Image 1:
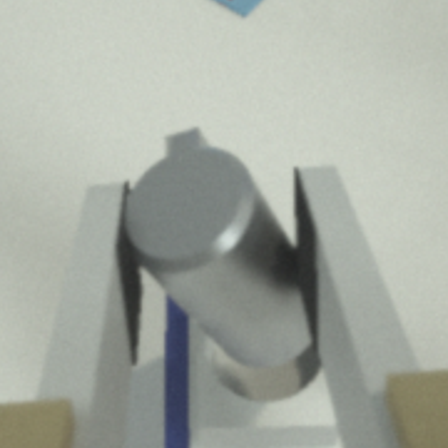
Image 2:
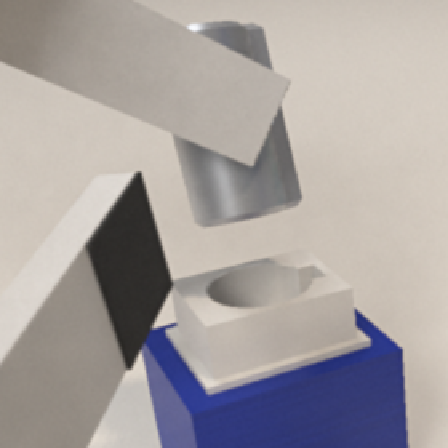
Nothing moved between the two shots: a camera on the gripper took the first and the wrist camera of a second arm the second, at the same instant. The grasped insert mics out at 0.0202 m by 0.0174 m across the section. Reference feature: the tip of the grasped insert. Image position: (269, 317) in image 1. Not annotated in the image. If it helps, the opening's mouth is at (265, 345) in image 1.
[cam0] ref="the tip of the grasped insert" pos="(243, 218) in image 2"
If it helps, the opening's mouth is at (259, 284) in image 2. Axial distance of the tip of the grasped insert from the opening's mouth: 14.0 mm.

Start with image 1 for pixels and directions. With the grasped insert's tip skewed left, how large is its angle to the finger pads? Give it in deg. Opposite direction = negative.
-18.5
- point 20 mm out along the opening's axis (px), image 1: (267, 289)
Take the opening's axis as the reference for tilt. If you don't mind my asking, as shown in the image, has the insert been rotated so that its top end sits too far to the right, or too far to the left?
Its top end sits 18.4° too far to the left.
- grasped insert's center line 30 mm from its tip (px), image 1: (195, 220)
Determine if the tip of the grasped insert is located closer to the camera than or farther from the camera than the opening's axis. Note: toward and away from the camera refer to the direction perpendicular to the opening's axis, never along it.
closer
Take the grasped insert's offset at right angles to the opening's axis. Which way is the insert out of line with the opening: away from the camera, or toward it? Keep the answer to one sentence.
It is out of line toward the camera.
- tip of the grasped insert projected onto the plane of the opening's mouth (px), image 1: (268, 353)
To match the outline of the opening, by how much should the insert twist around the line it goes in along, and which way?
Clockwise, 2.8°.
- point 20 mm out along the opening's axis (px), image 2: (246, 185)
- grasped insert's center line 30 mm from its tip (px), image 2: (203, 55)
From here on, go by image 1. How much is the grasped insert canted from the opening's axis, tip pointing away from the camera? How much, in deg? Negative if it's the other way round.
1.9
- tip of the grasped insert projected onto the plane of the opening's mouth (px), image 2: (252, 286)
